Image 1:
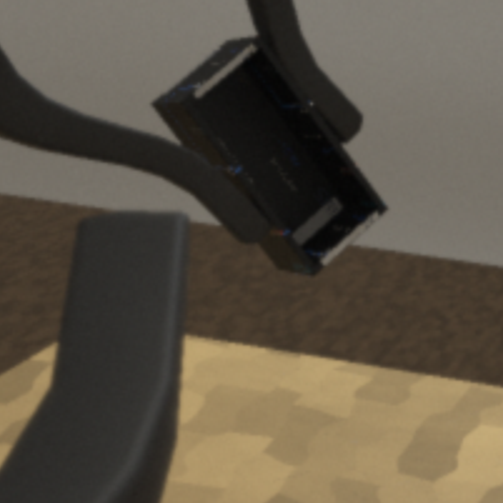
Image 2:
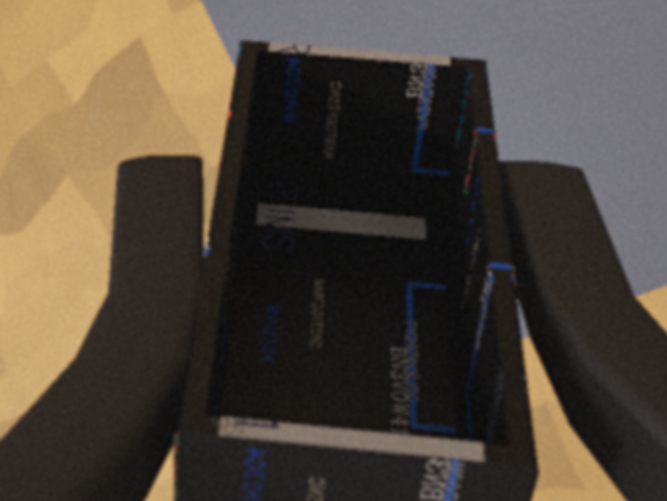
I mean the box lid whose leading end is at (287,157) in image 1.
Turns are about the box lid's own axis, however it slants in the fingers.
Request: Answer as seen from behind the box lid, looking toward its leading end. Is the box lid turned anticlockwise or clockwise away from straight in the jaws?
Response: anticlockwise

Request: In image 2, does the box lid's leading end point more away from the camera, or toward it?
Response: toward

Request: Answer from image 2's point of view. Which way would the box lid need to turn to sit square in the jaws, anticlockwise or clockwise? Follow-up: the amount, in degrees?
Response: anticlockwise, 7°
